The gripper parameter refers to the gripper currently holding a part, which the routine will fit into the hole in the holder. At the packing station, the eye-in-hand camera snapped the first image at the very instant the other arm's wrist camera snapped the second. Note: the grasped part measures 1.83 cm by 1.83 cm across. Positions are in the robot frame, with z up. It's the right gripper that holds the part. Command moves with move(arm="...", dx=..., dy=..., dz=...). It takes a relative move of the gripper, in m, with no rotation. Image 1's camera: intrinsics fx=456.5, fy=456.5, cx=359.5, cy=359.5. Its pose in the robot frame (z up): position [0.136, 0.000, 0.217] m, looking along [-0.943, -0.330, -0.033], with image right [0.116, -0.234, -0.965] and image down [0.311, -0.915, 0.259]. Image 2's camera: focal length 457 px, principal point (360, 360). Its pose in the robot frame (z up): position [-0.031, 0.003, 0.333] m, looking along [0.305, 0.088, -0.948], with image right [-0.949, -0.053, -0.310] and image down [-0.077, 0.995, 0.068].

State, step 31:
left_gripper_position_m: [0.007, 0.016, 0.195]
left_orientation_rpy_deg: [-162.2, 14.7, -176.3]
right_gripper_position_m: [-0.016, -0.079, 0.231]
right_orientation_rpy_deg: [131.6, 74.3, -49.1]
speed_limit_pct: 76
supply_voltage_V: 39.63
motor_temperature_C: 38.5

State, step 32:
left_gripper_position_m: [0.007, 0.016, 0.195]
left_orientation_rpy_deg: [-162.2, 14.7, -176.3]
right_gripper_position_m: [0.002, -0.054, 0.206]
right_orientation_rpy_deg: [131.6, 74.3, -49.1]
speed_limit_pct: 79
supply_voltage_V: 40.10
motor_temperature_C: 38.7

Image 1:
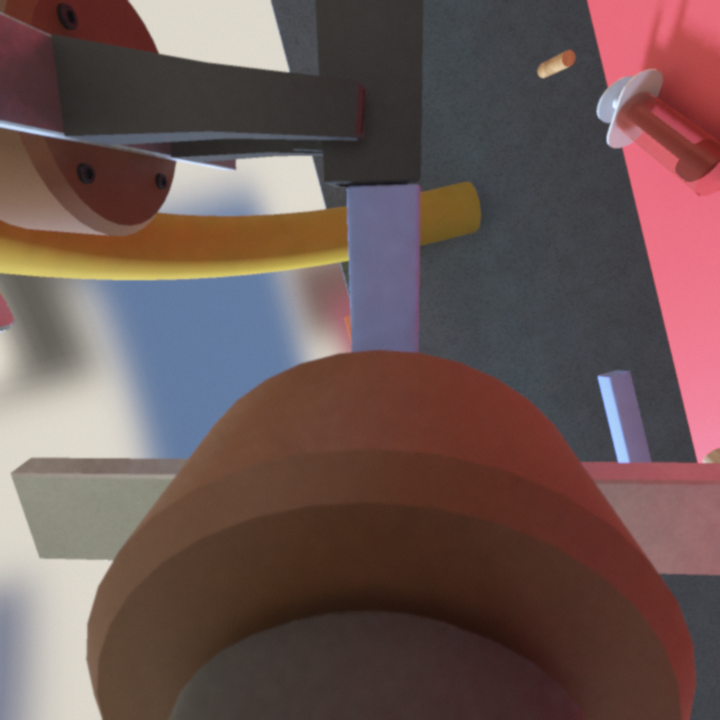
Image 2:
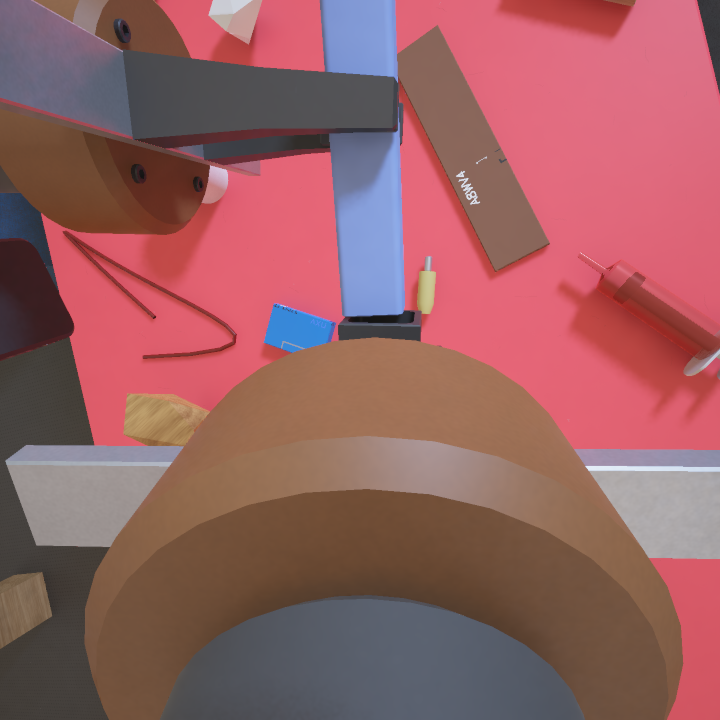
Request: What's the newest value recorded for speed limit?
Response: 79%
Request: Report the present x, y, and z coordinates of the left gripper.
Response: [0.007, 0.016, 0.195]
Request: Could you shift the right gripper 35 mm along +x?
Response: move(arm="right", dx=0.035, dy=0.000, dz=0.000)
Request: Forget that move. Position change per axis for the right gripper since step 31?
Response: [0.018, 0.025, -0.025]
